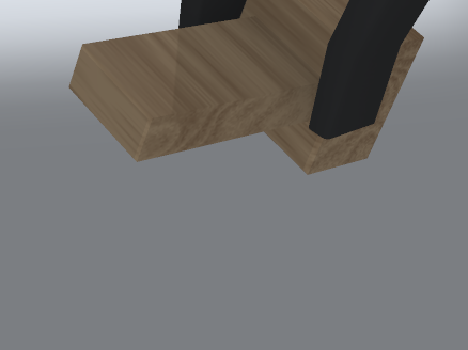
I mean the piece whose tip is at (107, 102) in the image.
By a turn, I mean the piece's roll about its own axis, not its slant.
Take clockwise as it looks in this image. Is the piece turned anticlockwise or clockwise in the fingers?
clockwise
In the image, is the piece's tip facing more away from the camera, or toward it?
toward
